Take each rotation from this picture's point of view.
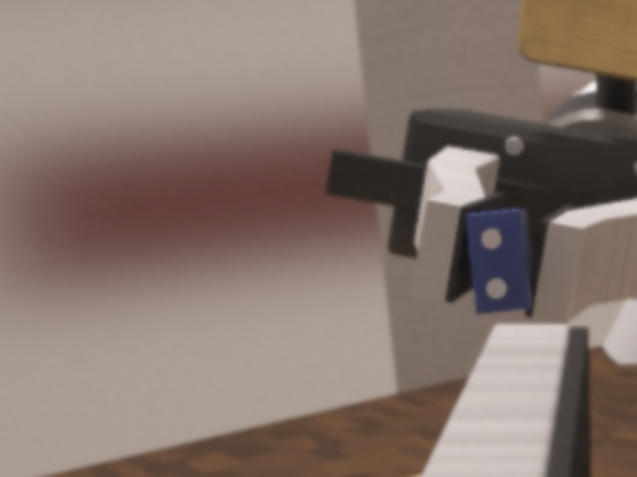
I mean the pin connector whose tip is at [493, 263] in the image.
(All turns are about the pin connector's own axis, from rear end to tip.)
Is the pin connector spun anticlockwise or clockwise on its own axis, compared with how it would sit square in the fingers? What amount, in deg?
16° anticlockwise
